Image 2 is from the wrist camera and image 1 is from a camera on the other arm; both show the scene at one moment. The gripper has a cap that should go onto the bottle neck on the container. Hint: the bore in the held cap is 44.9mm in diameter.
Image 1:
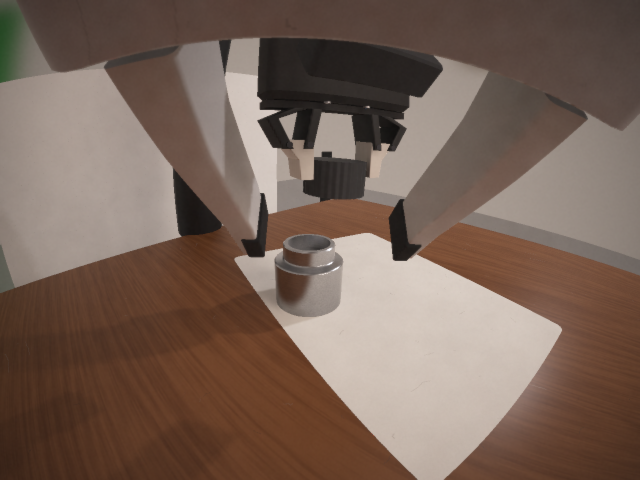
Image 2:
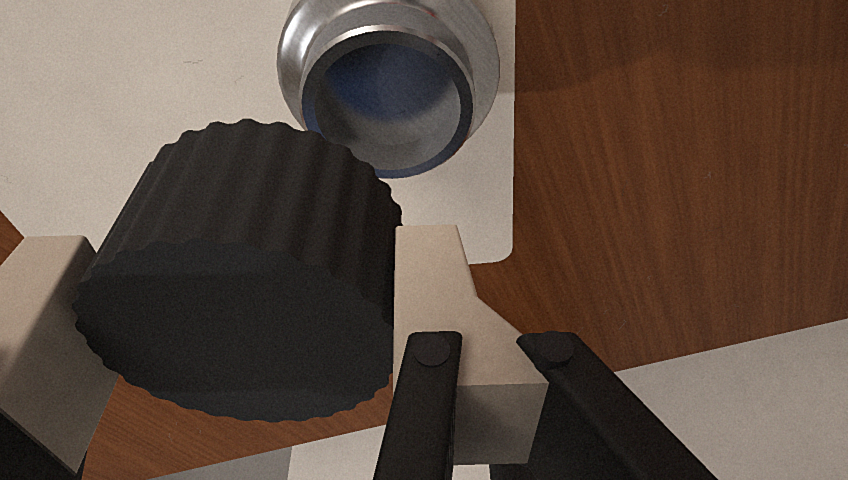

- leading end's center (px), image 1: (333, 192)
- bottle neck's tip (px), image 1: (309, 242)
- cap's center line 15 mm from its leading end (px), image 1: (334, 174)
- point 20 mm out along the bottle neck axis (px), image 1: (309, 219)
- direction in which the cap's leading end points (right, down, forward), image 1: [-0.06, 0.94, 0.34]
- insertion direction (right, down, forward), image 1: [-0.03, 0.94, 0.35]
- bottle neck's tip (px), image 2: (387, 112)
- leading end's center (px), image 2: (276, 229)
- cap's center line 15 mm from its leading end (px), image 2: (259, 289)
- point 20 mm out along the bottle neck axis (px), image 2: (385, 163)
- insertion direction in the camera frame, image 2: [-0.02, -0.72, 0.70]
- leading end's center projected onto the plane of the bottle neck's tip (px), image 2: (303, 113)
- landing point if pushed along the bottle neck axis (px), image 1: (331, 239)
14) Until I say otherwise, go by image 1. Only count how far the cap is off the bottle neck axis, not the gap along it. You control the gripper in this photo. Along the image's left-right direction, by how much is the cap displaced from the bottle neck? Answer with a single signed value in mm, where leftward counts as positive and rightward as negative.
-18.5 mm
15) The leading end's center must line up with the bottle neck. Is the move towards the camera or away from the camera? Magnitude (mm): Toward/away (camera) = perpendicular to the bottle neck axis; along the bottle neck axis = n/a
8.7 mm towards
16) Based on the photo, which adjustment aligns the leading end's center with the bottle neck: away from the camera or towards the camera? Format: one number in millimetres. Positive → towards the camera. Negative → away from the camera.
8.7
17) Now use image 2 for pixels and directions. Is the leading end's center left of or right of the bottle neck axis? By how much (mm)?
20.0 mm left
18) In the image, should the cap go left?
No
